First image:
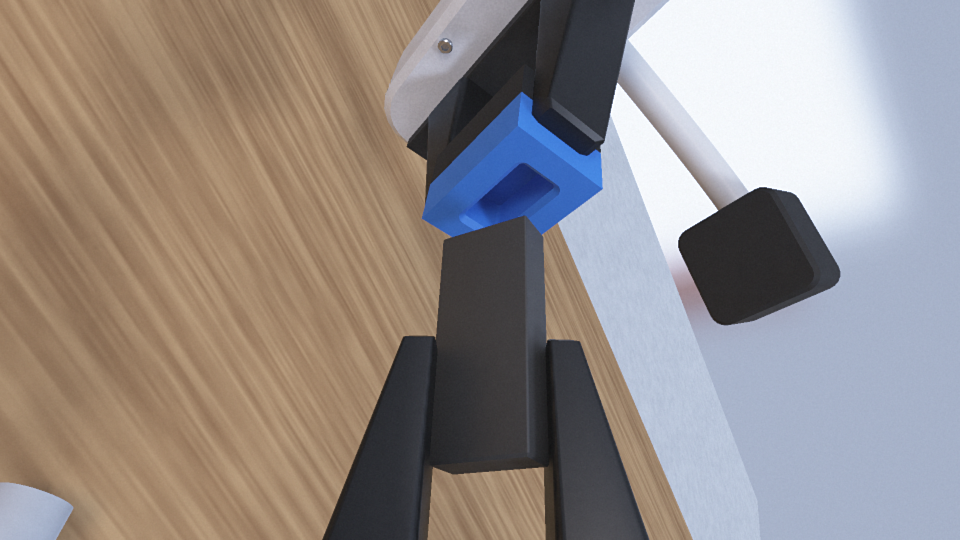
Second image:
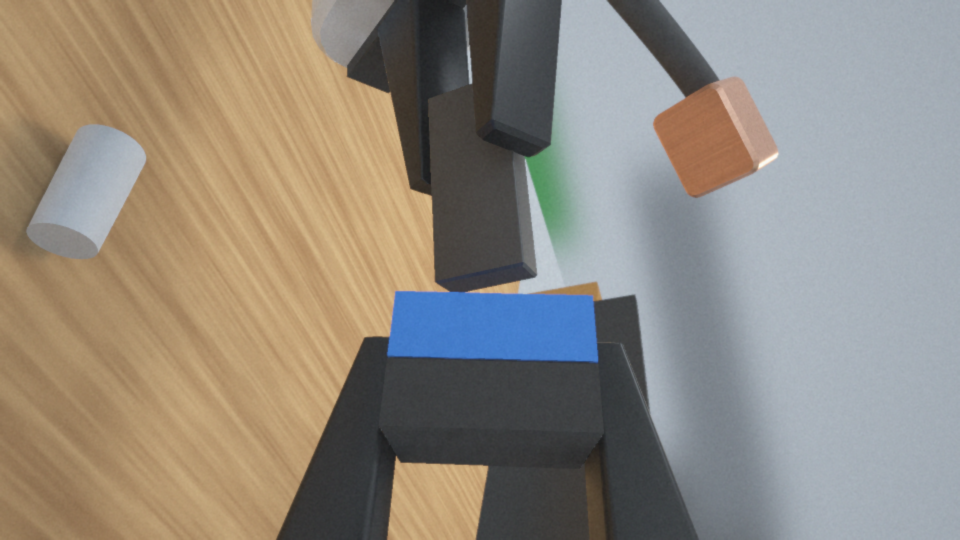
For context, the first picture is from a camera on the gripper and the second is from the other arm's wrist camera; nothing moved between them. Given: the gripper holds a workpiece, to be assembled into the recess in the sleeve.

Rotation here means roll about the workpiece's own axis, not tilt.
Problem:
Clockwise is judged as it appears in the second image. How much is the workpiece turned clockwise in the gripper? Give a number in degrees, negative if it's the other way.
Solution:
29

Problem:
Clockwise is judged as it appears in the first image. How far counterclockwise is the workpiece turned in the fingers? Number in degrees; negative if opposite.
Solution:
29
